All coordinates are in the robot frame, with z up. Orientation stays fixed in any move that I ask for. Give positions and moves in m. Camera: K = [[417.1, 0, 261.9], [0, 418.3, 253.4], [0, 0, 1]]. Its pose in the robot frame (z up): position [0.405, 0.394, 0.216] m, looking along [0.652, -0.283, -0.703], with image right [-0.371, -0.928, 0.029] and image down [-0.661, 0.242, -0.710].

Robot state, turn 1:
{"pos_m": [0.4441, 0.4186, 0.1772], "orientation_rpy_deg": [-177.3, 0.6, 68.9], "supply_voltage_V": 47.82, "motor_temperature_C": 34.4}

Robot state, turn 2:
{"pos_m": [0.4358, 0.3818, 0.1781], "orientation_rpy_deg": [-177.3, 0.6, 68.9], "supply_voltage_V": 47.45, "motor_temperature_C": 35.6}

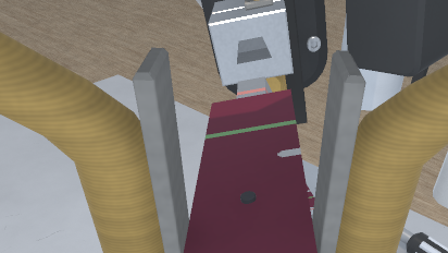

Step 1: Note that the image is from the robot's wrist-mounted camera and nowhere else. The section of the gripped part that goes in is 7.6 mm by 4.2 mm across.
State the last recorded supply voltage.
47.45 V
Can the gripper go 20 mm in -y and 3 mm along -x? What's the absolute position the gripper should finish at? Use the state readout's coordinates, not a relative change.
[0.4328, 0.3618, 0.1781]
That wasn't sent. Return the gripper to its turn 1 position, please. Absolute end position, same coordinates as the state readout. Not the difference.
[0.4441, 0.4186, 0.1772]
